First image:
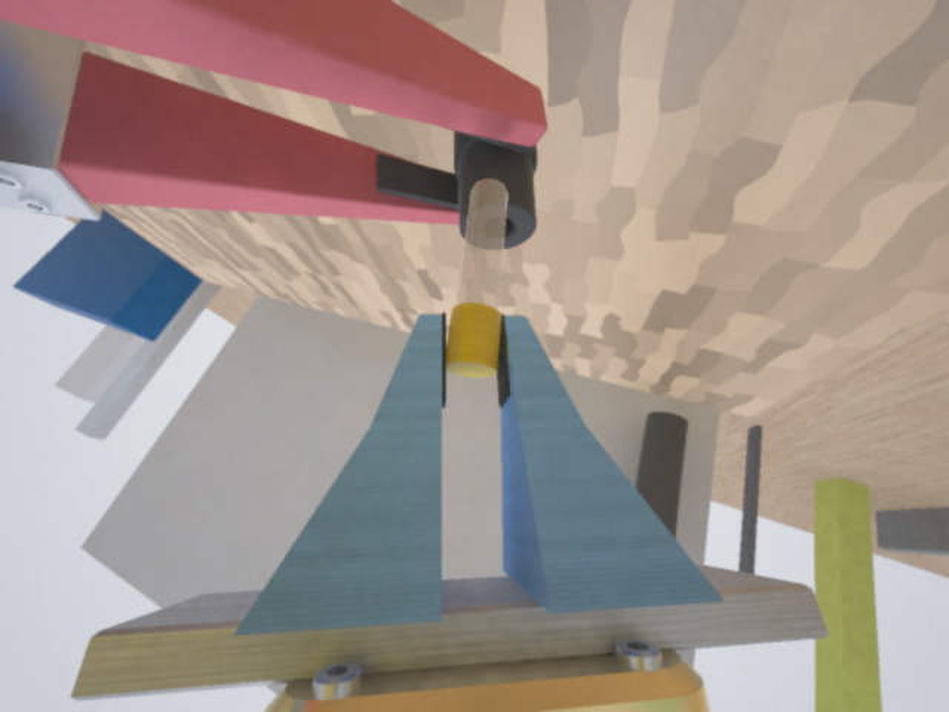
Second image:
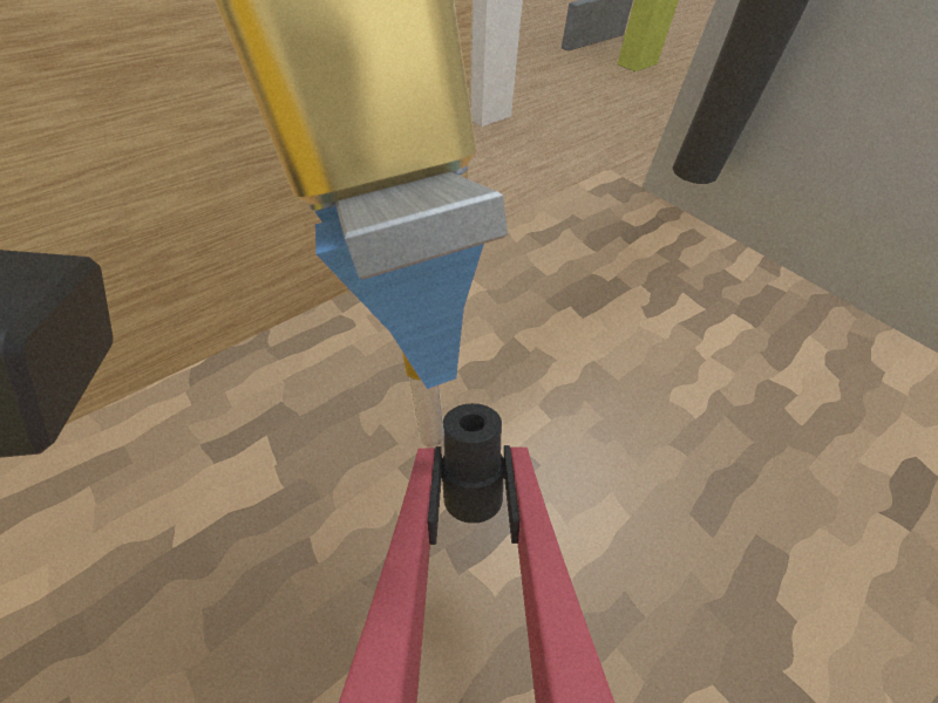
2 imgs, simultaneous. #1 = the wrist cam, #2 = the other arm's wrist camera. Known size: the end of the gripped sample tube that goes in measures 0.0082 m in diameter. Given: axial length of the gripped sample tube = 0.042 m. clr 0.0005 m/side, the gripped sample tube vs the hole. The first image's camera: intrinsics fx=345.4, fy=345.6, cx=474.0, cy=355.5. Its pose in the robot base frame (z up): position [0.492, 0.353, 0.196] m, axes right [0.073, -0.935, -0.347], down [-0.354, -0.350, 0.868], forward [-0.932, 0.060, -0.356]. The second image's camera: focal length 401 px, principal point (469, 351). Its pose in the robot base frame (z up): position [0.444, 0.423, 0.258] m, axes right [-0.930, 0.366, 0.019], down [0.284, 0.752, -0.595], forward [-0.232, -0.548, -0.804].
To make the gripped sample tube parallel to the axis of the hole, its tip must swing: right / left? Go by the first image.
Left
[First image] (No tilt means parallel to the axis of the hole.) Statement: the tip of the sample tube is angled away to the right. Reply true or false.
true
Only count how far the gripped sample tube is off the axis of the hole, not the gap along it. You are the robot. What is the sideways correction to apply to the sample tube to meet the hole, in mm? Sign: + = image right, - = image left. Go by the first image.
+2 mm
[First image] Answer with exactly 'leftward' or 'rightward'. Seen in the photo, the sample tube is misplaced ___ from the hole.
leftward
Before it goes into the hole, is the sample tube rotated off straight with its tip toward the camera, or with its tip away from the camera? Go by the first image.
It's rotated with its tip away from the camera.
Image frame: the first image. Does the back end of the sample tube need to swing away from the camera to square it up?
Yes
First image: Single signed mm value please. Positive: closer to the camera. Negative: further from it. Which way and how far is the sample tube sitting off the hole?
16
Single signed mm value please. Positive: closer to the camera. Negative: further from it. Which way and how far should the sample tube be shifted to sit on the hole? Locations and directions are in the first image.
-16
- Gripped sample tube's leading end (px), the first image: (489, 191)
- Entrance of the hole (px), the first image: (497, 230)
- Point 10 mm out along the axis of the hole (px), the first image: (499, 263)
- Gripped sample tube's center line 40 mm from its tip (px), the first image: (471, 361)
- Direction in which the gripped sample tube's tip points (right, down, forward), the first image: [0.10, -0.94, 0.31]
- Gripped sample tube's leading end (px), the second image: (431, 437)
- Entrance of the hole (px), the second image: (472, 421)
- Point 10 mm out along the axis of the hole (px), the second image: (471, 398)
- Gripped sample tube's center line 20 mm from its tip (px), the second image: (426, 394)
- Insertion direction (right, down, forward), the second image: [0.01, 0.86, 0.51]
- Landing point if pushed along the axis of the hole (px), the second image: (432, 440)
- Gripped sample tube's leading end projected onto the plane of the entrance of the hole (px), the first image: (489, 187)
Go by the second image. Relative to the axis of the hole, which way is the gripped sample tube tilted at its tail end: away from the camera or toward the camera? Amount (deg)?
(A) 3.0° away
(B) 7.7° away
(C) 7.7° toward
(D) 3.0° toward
C
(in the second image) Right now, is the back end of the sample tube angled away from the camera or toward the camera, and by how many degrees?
Toward the camera, 7.7 degrees
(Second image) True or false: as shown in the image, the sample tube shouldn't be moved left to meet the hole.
True
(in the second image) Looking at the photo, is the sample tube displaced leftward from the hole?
Yes
